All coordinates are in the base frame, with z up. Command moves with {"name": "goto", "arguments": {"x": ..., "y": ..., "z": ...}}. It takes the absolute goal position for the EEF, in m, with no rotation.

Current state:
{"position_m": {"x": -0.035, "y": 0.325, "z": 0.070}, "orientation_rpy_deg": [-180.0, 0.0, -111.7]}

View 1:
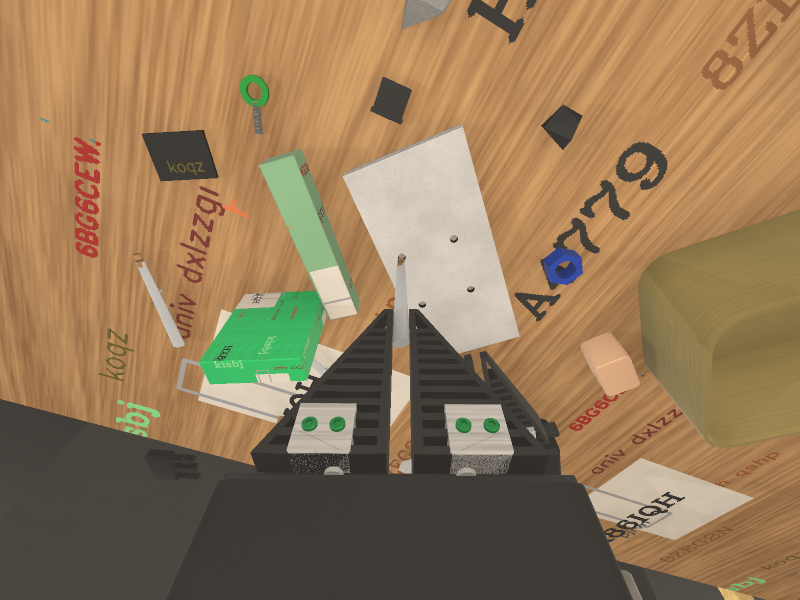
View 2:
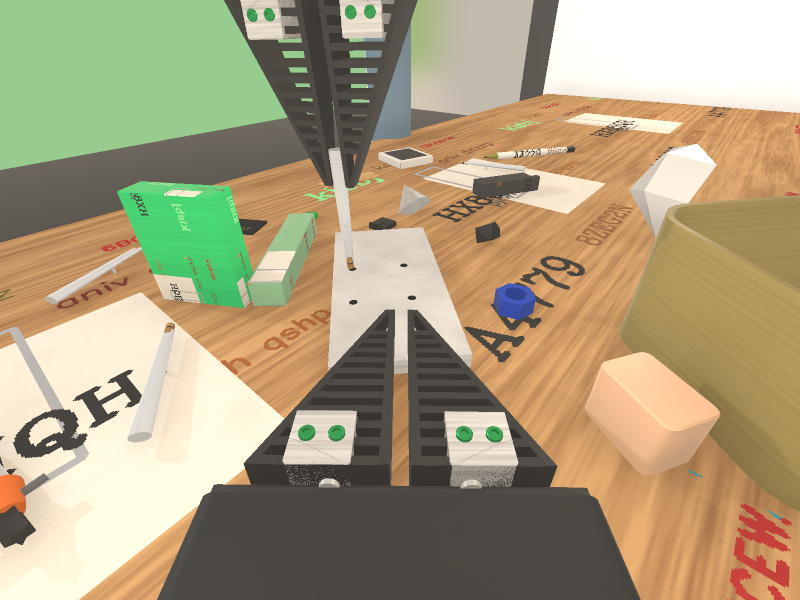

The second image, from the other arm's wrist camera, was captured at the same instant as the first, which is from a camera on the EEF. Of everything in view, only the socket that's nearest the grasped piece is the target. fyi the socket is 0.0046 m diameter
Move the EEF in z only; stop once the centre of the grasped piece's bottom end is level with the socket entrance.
{"name": "goto", "arguments": {"x": -0.035, "y": 0.325, "z": 0.068}}
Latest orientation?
[-180.0, 0.0, -111.7]
